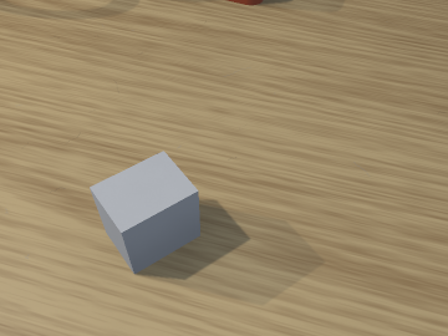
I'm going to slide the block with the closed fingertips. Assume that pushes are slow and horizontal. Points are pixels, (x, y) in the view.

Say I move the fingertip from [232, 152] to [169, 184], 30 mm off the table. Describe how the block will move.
It slides along with almost no turn.
